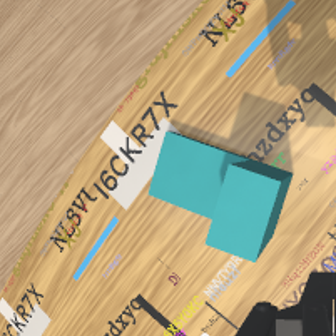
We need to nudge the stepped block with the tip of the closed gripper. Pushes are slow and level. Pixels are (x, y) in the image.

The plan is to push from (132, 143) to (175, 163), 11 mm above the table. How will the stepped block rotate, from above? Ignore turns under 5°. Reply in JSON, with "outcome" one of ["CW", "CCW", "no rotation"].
{"outcome": "no rotation"}

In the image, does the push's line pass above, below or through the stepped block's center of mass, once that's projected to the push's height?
Through it

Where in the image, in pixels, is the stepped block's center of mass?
(236, 196)

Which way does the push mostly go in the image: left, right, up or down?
right
